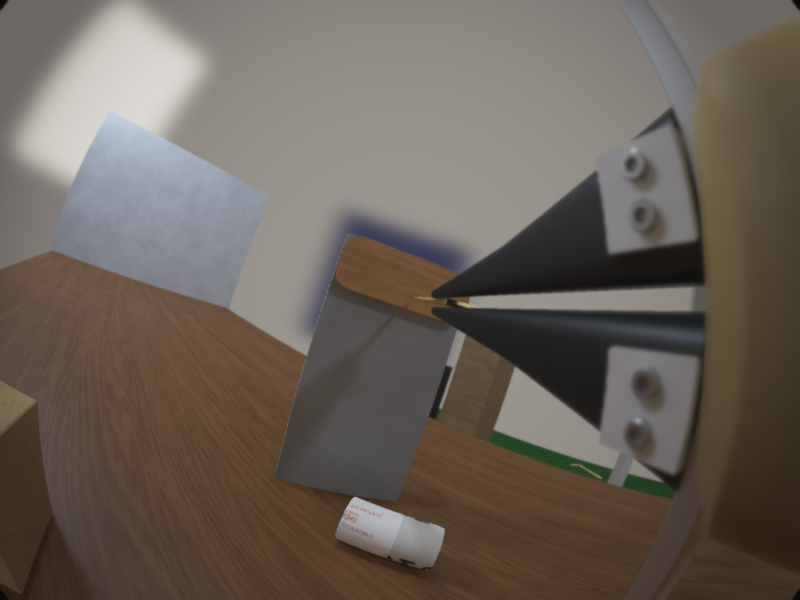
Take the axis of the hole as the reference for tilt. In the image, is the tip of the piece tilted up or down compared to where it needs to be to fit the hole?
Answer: up
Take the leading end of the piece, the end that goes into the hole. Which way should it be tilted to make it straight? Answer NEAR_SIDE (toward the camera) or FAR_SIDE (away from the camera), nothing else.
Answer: NEAR_SIDE
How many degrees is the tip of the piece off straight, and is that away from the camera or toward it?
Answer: 3°, away from the camera
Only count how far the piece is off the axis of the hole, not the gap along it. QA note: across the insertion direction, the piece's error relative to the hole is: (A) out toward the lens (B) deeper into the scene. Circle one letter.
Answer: A
